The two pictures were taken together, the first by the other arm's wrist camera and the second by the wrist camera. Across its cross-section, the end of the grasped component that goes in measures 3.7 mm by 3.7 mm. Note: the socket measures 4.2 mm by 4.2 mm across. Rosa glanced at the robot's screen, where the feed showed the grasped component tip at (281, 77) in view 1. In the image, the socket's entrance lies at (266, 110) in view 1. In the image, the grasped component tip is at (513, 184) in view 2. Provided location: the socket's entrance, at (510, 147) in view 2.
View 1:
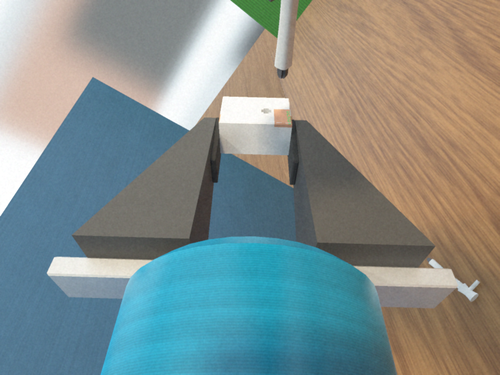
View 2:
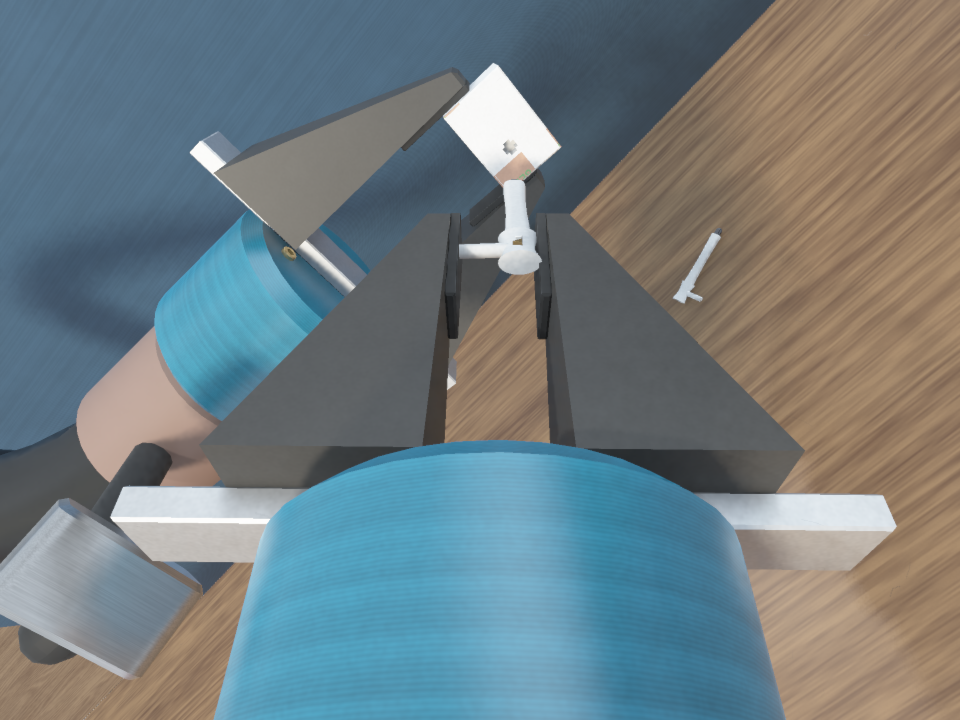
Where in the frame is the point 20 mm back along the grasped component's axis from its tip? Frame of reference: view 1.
(287, 22)
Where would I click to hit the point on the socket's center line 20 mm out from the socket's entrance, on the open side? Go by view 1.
(268, 64)
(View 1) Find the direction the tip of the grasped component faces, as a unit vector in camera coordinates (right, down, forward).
[-0.02, 0.63, 0.78]
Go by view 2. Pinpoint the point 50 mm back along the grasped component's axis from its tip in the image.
(519, 255)
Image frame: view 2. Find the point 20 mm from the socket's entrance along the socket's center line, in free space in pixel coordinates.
(518, 159)
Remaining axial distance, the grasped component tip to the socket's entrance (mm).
18 mm
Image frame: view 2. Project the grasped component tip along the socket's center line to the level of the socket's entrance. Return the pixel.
(507, 171)
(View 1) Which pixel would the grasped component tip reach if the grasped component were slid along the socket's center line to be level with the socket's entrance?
(278, 118)
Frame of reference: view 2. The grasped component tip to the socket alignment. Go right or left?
Right
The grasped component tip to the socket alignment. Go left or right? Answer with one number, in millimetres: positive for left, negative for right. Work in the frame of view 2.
-1
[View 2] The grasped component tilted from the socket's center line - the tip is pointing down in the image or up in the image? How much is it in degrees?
Up, 5°
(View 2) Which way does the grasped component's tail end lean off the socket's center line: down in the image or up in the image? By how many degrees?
Down, 5°
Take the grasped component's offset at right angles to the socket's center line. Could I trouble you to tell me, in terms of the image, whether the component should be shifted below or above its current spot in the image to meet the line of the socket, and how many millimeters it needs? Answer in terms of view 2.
Above, 7 mm
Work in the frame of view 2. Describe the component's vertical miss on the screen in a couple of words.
Too far down
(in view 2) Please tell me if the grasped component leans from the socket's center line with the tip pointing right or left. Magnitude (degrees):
Right, 5°
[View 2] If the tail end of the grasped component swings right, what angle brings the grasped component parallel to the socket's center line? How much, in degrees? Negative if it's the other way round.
5
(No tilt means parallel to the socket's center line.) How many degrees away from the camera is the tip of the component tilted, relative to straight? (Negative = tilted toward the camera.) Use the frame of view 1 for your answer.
7°
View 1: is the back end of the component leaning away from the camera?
no
